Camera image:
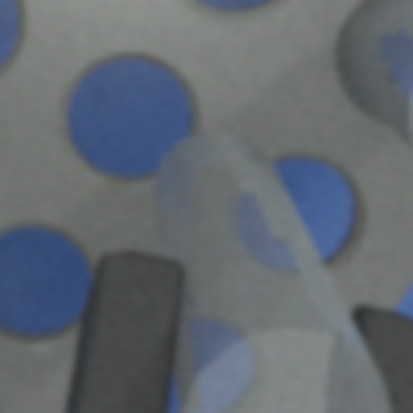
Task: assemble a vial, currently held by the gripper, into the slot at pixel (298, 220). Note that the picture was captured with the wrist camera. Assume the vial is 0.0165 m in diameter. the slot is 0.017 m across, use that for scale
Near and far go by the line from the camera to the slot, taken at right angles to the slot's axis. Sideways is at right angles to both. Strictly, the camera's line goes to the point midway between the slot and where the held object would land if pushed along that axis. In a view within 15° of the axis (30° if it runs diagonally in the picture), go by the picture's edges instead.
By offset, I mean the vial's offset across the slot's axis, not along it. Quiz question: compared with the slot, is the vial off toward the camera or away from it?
Toward it
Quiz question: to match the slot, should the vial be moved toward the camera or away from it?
Away from it
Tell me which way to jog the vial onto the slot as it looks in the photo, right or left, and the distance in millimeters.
Right, 8.7 millimeters
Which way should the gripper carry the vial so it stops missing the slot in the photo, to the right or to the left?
It should carry it to the right.
